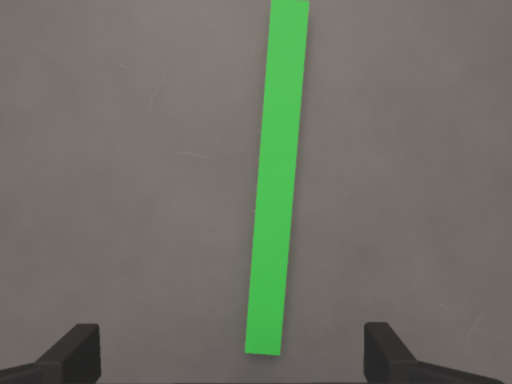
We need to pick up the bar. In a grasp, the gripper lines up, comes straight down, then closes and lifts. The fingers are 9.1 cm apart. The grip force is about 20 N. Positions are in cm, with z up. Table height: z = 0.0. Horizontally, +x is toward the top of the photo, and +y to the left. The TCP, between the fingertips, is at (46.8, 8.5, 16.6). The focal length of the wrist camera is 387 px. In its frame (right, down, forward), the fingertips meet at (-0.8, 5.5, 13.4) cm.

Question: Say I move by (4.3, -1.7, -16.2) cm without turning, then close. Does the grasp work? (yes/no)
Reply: yes
